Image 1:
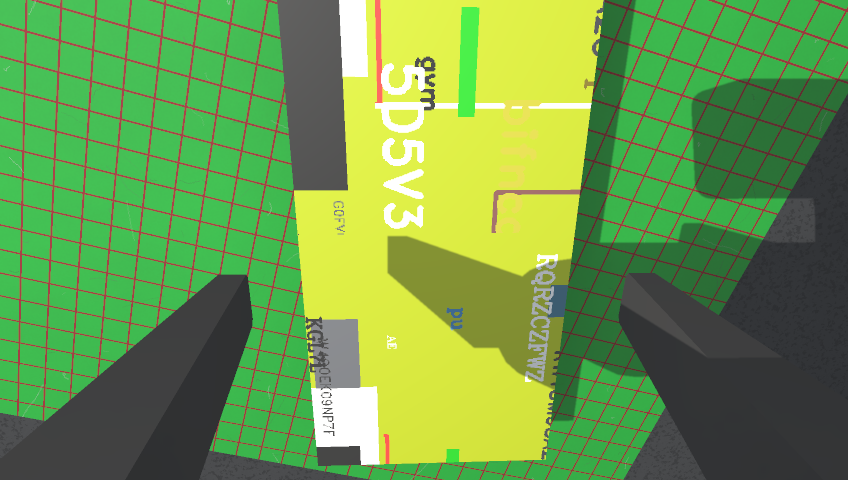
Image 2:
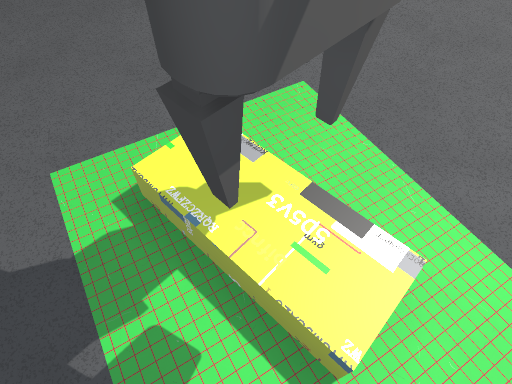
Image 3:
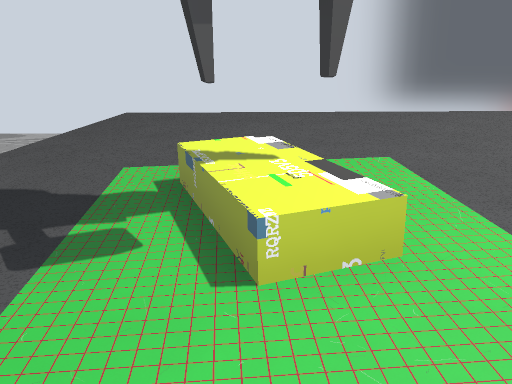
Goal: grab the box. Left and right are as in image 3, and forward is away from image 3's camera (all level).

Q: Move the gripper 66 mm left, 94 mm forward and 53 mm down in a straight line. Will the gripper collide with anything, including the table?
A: No.
